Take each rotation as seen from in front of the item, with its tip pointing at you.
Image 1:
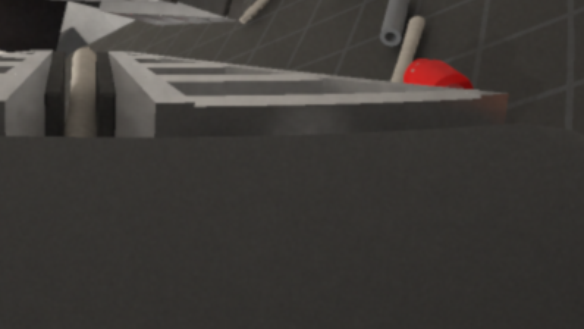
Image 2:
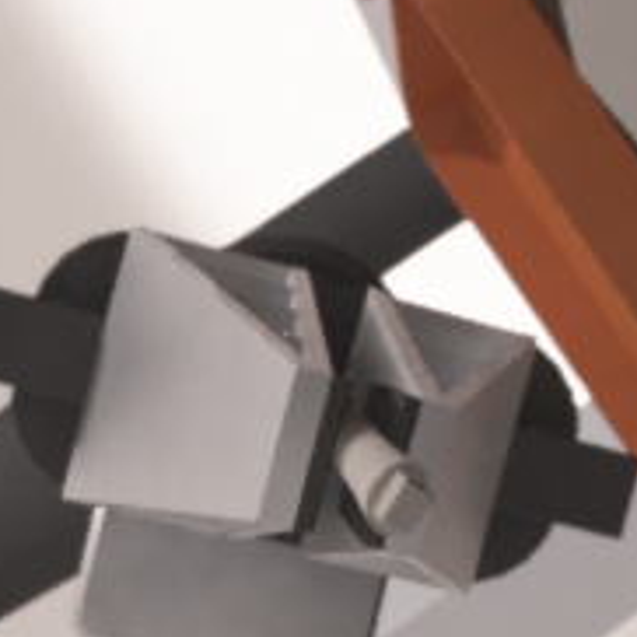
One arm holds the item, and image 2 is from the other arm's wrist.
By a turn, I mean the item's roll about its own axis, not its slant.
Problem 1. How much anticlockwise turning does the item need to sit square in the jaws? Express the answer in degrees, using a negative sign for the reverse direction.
17
